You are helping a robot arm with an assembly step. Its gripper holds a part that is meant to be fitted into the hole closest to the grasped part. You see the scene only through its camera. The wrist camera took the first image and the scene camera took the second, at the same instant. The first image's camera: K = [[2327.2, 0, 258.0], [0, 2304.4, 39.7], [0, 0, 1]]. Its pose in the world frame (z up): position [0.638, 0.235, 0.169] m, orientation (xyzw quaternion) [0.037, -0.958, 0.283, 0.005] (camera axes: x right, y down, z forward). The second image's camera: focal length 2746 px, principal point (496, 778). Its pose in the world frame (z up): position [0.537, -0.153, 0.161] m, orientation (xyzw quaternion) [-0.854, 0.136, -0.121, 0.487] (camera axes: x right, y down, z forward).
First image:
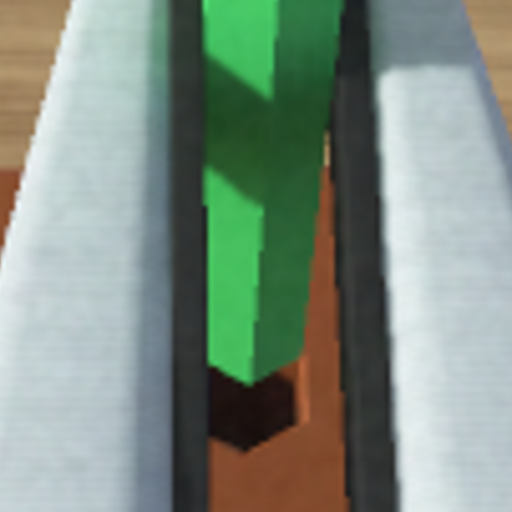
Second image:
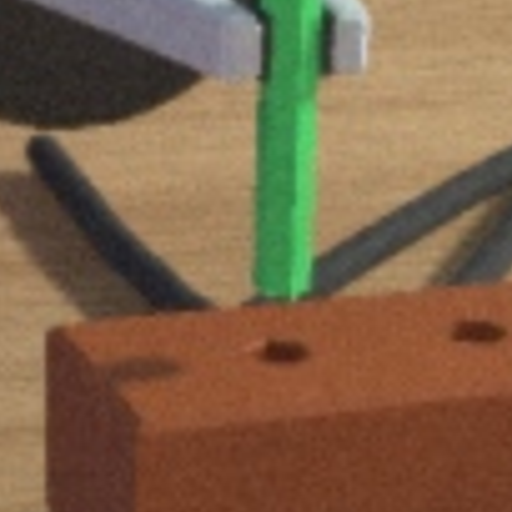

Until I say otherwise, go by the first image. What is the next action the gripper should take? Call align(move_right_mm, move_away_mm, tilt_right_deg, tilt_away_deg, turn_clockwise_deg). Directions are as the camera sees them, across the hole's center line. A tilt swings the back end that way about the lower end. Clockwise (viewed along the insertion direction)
align(-0.1, 0.0, 0, 0, 0)
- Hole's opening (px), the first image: (243, 389)
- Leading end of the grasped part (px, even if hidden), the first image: (248, 332)
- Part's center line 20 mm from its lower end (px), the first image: (259, 176)
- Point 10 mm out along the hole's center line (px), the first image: (247, 322)
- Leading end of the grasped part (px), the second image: (280, 289)
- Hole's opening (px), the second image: (278, 352)
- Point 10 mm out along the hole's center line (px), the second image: (281, 279)
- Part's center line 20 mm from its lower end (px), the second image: (285, 138)
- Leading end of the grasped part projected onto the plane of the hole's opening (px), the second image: (278, 352)
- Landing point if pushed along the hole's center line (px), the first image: (245, 389)
